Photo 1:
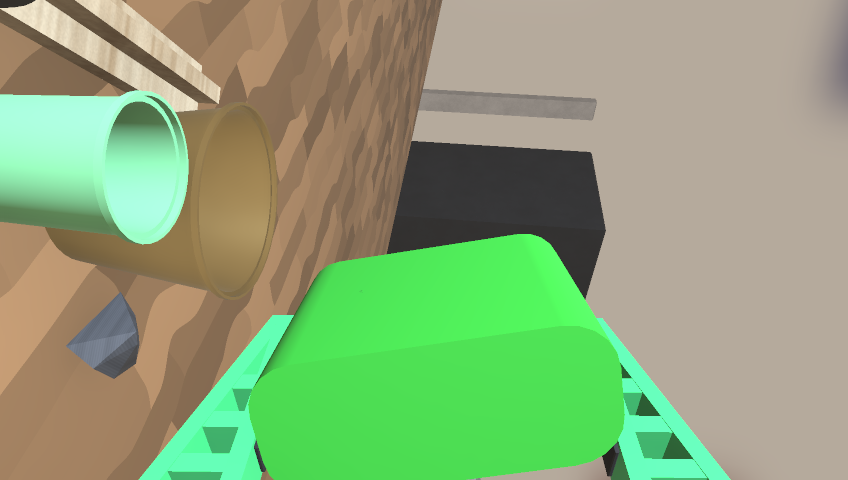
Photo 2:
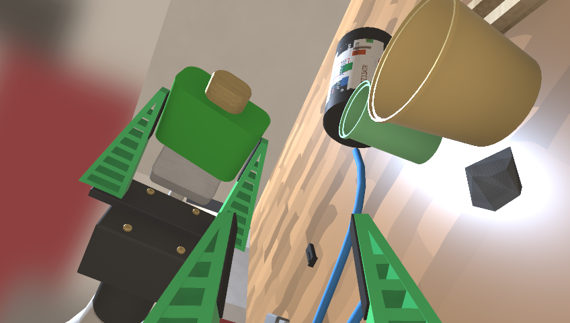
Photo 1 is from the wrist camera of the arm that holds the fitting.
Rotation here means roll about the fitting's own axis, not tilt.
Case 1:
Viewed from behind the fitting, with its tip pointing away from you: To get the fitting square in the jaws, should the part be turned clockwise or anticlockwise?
clockwise

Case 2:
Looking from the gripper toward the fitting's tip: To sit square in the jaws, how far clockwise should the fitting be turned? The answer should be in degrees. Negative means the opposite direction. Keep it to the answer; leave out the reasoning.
10

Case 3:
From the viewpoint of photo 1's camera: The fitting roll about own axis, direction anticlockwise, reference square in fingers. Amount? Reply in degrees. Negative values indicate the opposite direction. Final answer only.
10
